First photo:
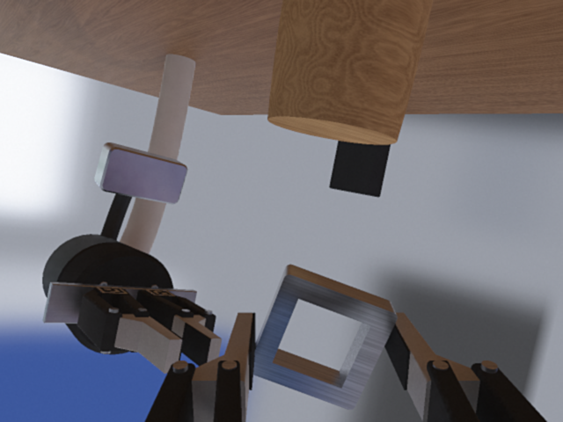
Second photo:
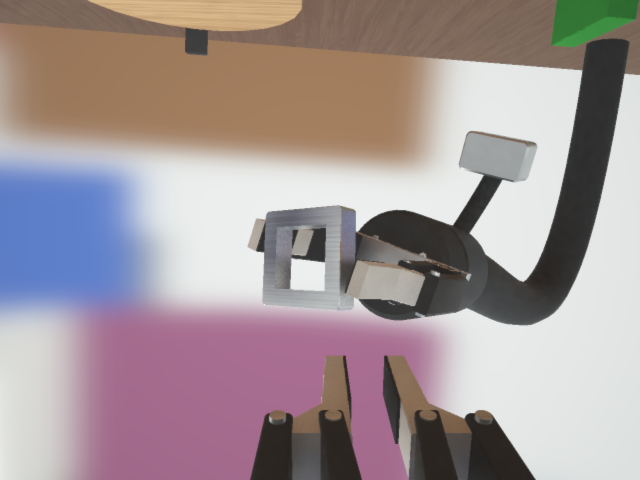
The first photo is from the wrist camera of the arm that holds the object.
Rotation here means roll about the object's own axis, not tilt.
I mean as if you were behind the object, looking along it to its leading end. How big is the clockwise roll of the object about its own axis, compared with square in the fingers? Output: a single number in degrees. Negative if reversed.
20
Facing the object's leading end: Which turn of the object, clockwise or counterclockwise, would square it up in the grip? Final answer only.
clockwise
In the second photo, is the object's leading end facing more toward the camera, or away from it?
toward
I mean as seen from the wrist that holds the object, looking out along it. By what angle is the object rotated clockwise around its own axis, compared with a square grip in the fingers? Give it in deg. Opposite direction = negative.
20
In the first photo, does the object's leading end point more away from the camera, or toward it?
away
